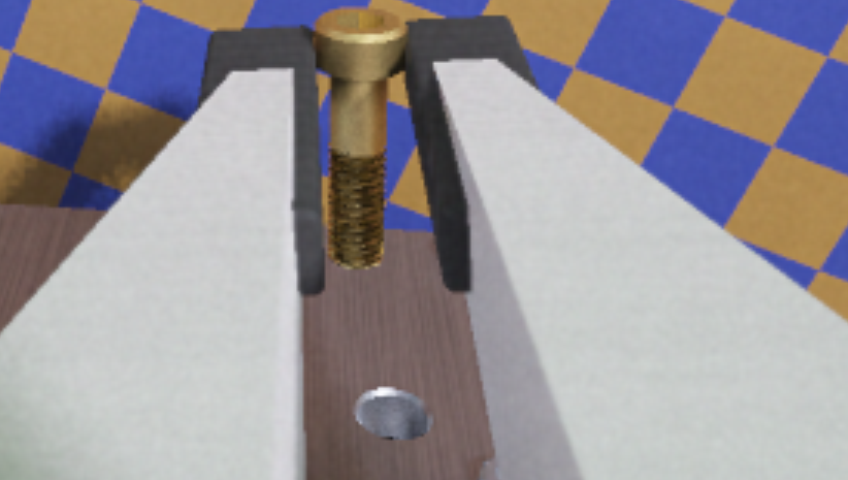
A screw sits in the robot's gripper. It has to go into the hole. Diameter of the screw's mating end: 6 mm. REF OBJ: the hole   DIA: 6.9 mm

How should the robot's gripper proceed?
Tilt the screw's tail end 2 degrees closer to the camera, pivoting on its tip. Shift the screw 5 mm right and 10 mm closer to the camera. Then slide it straight in.

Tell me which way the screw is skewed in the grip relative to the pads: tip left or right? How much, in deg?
5 degrees left
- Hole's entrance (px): [393, 413]
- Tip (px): [355, 256]
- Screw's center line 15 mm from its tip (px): [358, 124]
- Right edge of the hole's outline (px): [428, 418]
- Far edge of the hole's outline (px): [394, 392]
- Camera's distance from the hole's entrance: 15.0 cm

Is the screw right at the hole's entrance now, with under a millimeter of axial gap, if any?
No
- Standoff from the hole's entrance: 11 mm
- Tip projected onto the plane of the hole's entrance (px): [349, 346]
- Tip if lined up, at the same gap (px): [400, 317]
